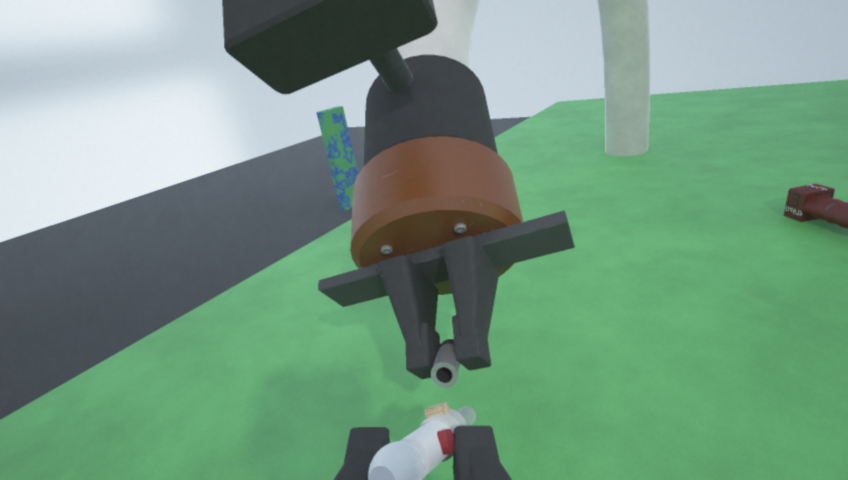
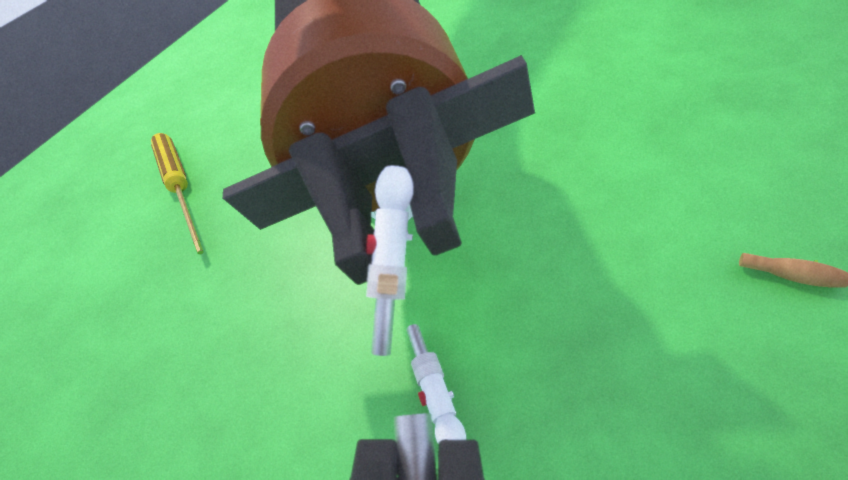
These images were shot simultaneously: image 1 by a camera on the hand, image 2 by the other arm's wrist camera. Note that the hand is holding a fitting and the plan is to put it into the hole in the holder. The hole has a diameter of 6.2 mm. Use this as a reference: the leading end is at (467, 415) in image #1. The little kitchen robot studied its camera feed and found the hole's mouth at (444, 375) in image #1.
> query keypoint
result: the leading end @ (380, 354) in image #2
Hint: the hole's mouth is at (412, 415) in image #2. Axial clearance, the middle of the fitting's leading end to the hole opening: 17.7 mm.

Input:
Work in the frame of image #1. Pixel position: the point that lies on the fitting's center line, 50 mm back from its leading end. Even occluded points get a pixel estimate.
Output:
(395, 472)

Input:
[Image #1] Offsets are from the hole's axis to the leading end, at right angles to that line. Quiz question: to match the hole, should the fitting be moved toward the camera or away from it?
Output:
Toward it

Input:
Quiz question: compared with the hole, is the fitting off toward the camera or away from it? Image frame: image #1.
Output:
Away from it

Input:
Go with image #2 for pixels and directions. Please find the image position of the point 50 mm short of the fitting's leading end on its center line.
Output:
(394, 187)

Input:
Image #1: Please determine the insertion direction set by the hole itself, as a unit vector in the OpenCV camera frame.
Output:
[0.17, -0.16, 0.97]

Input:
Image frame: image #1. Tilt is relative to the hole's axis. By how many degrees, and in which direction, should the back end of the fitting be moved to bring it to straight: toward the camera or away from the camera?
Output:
12.7°, away from the camera

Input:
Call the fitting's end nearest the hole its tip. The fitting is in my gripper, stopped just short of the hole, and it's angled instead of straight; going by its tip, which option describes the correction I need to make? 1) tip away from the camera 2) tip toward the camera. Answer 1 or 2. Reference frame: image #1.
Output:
2

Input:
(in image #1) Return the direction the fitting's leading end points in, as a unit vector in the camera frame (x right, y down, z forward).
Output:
[0.41, 0.12, 0.91]

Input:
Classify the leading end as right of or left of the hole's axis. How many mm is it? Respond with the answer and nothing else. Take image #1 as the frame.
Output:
right, 10.5 mm

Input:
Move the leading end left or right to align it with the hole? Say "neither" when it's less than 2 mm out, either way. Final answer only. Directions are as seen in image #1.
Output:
left

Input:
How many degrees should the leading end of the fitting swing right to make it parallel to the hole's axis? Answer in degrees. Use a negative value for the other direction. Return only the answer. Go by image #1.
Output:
-17.0

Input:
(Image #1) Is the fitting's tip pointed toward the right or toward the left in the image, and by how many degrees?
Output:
Toward the right, 17.0°

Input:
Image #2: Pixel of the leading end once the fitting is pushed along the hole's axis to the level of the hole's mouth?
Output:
(384, 418)

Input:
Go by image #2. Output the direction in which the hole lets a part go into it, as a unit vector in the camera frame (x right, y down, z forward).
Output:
[0.09, 0.92, -0.39]

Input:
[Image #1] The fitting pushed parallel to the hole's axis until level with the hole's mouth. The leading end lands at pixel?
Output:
(471, 388)

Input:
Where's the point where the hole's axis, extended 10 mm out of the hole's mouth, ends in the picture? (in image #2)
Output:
(409, 375)

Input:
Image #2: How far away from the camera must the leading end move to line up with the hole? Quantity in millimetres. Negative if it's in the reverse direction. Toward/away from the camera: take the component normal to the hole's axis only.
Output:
-7.6

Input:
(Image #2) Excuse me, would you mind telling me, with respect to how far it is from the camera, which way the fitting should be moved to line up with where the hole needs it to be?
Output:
Nearer the camera
